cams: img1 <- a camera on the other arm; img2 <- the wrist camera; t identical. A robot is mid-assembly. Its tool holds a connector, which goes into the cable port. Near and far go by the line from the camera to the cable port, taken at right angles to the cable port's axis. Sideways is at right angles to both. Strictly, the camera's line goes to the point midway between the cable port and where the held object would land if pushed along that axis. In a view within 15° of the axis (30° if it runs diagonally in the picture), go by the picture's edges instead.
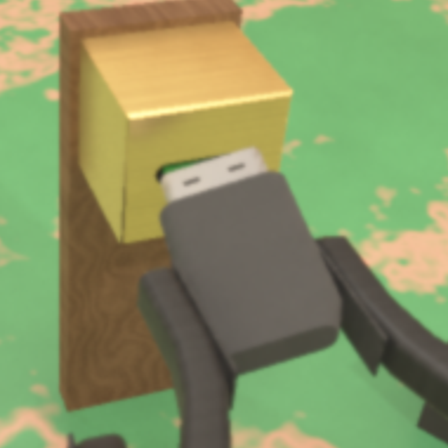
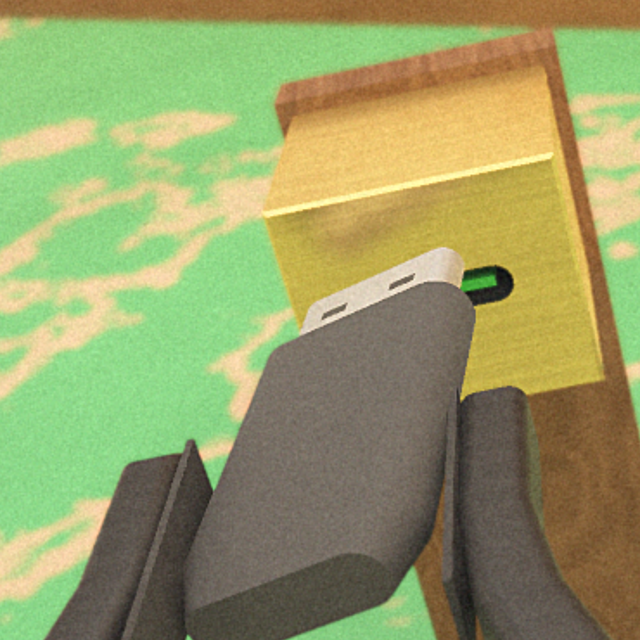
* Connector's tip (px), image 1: (210, 168)
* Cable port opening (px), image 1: (202, 167)
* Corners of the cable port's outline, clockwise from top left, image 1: (156, 165), (248, 150), (246, 170), (154, 185)
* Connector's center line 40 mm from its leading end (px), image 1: (269, 324)
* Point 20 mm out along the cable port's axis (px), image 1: (241, 227)
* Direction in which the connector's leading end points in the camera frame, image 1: [-0.20, -0.69, 0.69]
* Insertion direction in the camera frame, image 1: [-0.33, -0.62, 0.71]
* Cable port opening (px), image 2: (430, 296)
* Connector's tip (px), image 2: (385, 289)
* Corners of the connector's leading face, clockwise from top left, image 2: (302, 306), (450, 241), (470, 271), (324, 335)
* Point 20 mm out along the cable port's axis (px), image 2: (424, 388)
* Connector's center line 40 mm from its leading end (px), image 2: (304, 554)
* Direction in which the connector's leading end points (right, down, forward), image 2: [0.07, -0.48, 0.87]
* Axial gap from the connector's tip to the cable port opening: 10.1 mm
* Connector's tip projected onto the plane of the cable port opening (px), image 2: (390, 248)
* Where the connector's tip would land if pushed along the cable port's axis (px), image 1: (191, 139)
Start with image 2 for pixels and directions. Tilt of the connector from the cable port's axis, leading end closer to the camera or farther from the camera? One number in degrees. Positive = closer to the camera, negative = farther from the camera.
6.6
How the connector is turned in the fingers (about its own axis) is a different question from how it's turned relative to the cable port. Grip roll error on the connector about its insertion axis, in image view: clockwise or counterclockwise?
counterclockwise
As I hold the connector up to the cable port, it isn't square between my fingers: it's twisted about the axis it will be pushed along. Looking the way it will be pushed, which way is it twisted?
Counterclockwise
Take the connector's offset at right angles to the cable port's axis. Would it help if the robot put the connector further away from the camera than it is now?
Yes
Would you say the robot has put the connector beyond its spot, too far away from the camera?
No
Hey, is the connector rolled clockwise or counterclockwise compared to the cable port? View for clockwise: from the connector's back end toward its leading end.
Counterclockwise
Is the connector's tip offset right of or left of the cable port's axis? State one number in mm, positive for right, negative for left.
-5.2
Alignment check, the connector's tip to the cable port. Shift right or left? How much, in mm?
Right, 5.2 mm
